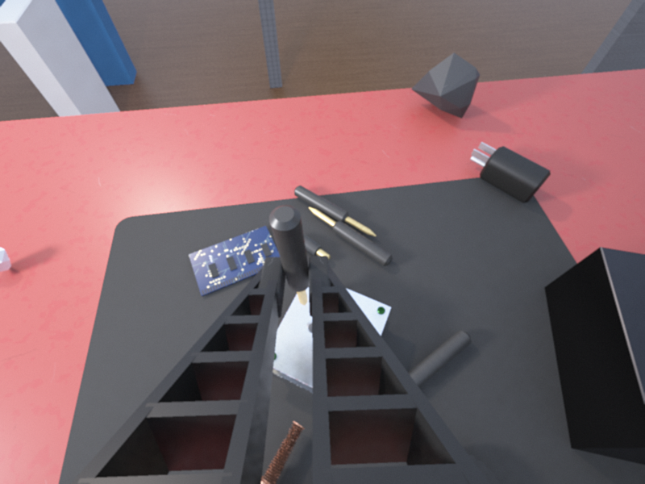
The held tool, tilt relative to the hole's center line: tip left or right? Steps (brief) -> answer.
Tip at (304,305)
50 mm back along its center line: (294,260)
If it were straight, that would be at (299,259)
The difference has a component of 5.3 px left
At about 2.47 px/mm, that's 5.3 / 2.47 = 2.1 mm
Its rear end leans asin(2.1 / 50) = 2° that way, so its tip points right
Answer: right

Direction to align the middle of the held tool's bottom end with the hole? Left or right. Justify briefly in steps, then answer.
Tip at (304,305), hole at (313,326)
Gap along the axis ≈ 35.3 mm
Pushed straight in, it lands at (306,326)
Its miss has a component of 6.6 px left
Scale that way ≈ 1.6 px/mm
Offset = 6.6 / 1.6 = 4.1 mm
Answer: right

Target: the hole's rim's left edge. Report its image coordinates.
(307,327)

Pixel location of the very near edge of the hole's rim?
(313,331)

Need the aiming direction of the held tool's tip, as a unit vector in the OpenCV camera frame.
[0.04, 0.52, 0.85]

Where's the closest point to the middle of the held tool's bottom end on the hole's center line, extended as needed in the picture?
(312,305)
